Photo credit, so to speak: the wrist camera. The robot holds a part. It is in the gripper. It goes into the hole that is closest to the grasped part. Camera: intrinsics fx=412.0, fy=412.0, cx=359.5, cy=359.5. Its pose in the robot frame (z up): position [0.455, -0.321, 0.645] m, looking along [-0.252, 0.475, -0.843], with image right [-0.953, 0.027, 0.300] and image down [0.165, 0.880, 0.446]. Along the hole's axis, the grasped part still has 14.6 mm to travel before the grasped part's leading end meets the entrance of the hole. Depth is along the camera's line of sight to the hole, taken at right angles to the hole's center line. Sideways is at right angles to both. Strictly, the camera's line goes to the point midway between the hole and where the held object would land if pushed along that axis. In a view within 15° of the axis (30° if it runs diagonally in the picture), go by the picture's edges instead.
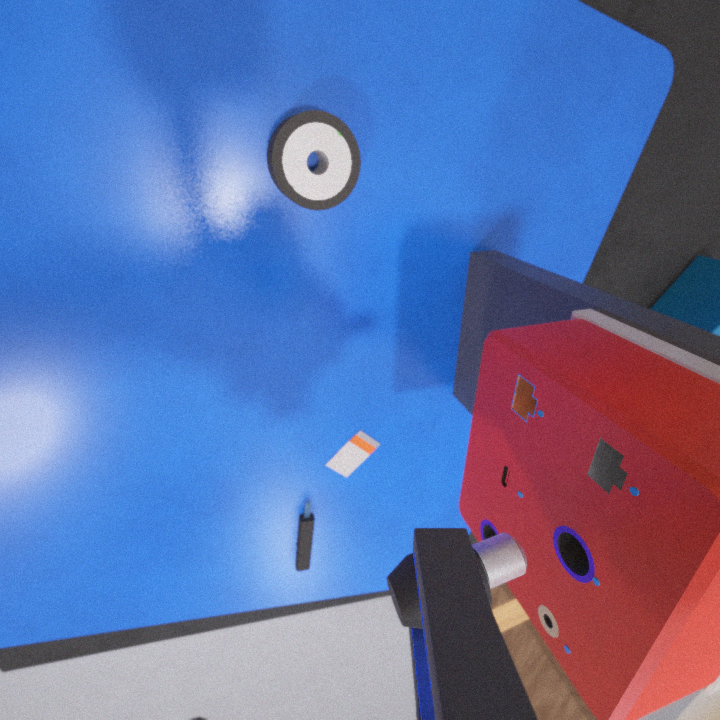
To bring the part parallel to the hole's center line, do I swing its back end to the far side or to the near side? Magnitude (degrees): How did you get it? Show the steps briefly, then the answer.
Tip at [518, 551]
30 mm back along its center line: [418, 591]
If it were straight, that would be at [418, 581]
The difference has a component of 4.2 px to the far side
At about 1.09 px/mm, that's 4.2 / 1.09 = 3.9 mm
Its back end leans asin(3.9 / 30) = 7° that way, so its tip points to the near side
=> 7° to the near side
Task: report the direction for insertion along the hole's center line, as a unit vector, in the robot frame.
[-1.00, 0.03, 0.00]
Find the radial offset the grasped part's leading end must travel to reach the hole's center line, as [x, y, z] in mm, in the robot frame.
[0.0, 1.0, 4.6]
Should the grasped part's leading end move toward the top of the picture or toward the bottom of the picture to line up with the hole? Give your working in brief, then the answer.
Tip at [518, 551], hole at [572, 553]
Gap along the axis ≈ 14.6 mm
Pushed straight in, it lands at [561, 537]
Its miss has a component of 18.9 px toward the top of the picture
Scale that way ≈ 4.16 px/mm
Offset = 18.9 / 4.16 = 4.5 mm
=> down
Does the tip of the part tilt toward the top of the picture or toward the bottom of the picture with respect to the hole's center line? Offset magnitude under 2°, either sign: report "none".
up
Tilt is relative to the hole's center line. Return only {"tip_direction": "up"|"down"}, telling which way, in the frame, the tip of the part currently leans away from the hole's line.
{"tip_direction": "up"}
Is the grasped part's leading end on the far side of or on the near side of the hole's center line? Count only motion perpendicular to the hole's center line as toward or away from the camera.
far side
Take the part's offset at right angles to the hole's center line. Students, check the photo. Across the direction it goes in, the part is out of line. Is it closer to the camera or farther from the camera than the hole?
Farther
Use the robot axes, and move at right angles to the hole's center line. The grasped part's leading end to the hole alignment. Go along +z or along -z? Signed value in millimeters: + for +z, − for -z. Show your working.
Move toward the bottom of the picture ≈ 4.5 mm, along [0.01, 0.49, 0.87]
Move to the far side ≈ -1.4 mm, along [0.02, 0.87, -0.49]
z: 4.5 × 0.87 + -1.4 × -0.49 = 4.6 mm
=> 4.6
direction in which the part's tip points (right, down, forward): [0.94, -0.26, 0.19]
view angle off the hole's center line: 55°
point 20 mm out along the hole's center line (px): [510, 573]
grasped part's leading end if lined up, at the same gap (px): [528, 568]
